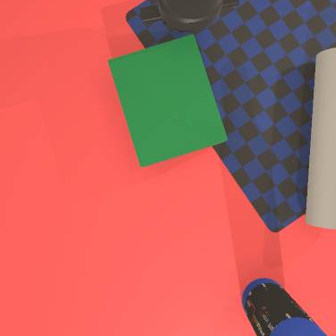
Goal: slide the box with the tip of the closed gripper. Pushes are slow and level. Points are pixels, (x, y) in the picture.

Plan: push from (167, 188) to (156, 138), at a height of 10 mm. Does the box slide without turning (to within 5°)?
No
